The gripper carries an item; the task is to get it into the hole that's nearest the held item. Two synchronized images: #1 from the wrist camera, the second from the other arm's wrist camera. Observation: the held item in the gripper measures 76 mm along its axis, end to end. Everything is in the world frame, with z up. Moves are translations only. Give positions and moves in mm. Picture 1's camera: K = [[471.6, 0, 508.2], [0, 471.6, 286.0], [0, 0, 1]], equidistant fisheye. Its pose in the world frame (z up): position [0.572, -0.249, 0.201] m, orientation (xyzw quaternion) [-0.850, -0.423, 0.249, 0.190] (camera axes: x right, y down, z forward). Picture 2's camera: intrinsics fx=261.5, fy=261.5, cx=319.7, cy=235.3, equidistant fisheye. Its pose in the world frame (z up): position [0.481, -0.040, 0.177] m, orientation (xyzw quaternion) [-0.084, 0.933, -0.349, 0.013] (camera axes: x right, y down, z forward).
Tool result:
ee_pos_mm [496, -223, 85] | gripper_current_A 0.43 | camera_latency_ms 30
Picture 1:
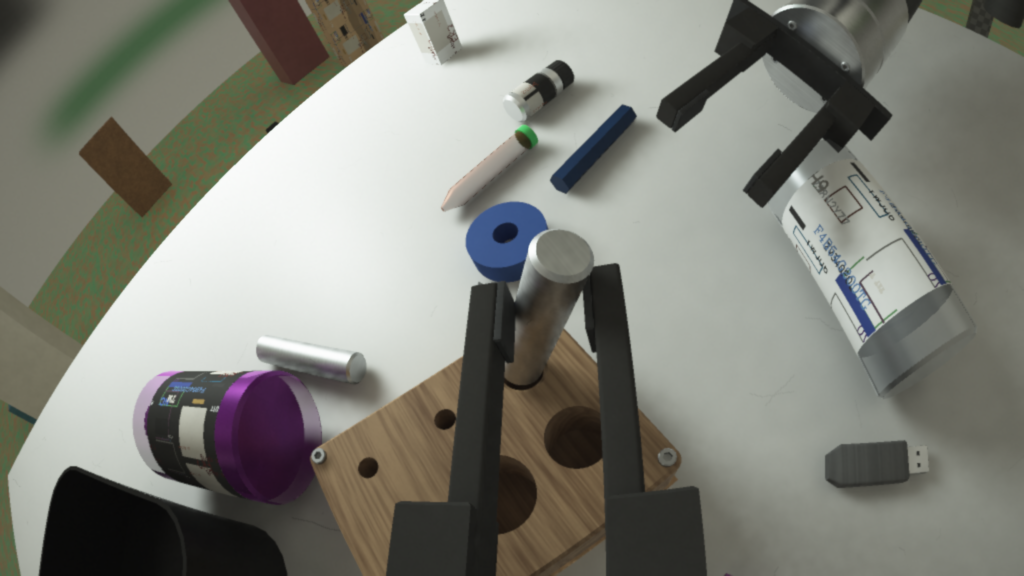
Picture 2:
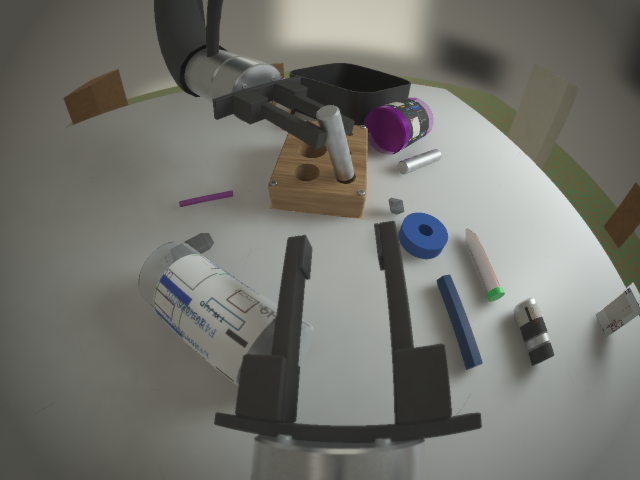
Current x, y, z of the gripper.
[496, -223, 85]
